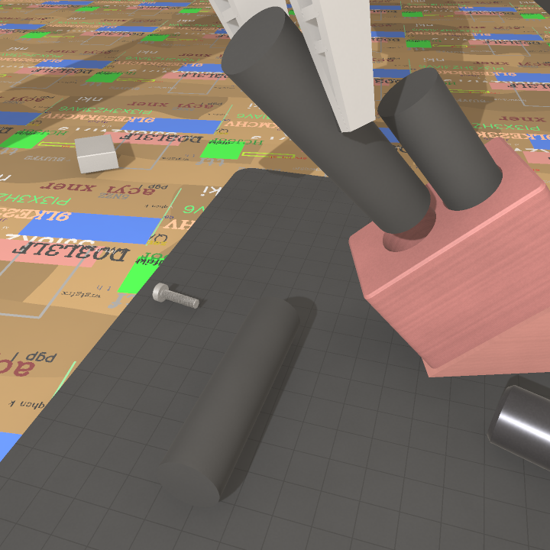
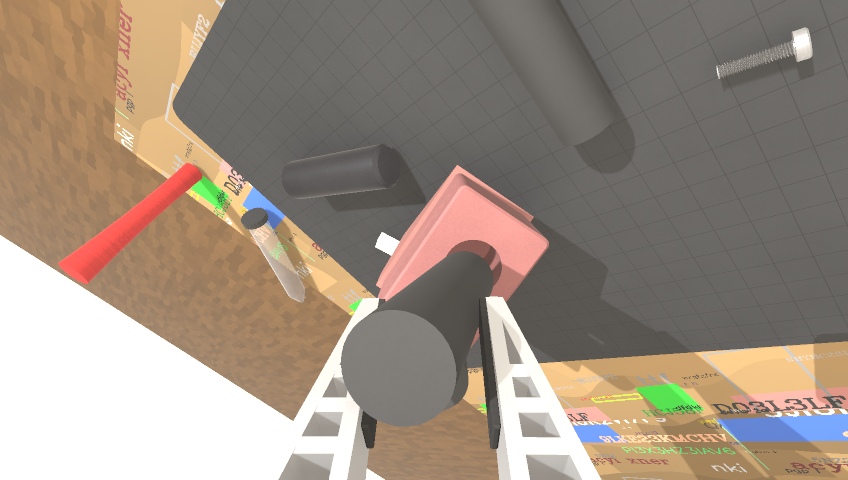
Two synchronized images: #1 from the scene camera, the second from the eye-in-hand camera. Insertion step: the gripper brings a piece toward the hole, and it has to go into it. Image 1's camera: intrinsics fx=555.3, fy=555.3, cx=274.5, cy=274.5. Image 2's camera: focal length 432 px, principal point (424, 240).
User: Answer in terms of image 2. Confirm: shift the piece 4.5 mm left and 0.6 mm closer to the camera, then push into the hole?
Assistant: Not yet. That move goes the wrong way. Tilt the piece's tail end 9° right and 10° farther from the camera, pivoting on its tip. Move the piece 4.5 mm right and 0.6 mm closer to the camera. Then slide it straight in.
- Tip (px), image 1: (402, 207)
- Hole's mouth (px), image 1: (408, 228)
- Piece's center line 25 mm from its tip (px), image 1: (370, 172)
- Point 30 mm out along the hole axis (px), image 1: (368, 178)
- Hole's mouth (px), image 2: (472, 267)
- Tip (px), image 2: (463, 280)
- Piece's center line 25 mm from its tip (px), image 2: (453, 293)
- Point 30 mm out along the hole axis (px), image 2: (478, 293)
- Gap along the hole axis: 12.1 mm
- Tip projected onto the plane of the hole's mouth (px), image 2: (462, 270)
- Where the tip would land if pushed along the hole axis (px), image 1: (417, 226)
